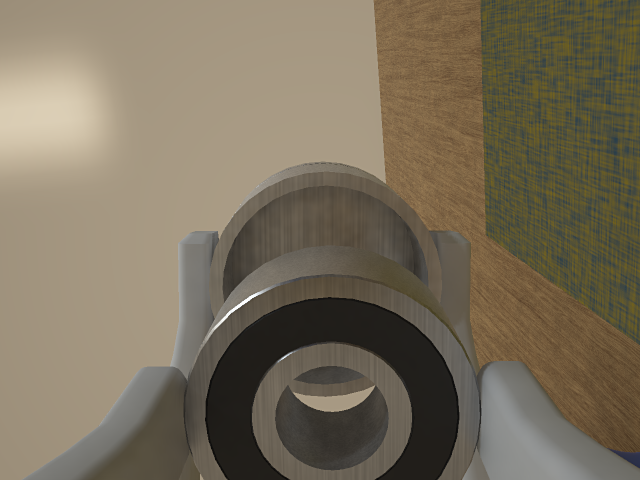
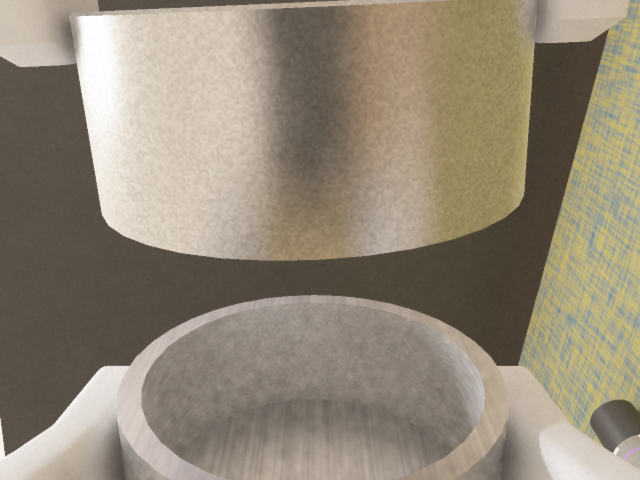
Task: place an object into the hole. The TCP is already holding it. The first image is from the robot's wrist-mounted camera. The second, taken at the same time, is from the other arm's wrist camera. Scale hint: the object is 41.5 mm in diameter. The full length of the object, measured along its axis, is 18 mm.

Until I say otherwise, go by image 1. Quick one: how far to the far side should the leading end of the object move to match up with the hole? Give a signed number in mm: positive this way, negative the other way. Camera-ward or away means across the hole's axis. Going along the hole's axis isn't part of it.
-6.1

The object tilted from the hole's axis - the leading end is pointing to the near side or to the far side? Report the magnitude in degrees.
0 degrees
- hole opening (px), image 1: (326, 288)
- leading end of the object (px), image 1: (331, 367)
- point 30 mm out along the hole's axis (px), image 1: (332, 340)
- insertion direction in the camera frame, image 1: [-0.03, -0.20, 0.98]
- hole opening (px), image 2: (313, 374)
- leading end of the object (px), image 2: (312, 184)
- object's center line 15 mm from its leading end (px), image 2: (305, 31)
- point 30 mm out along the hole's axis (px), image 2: (312, 135)
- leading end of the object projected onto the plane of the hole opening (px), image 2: (313, 402)
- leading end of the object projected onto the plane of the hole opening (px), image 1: (326, 317)
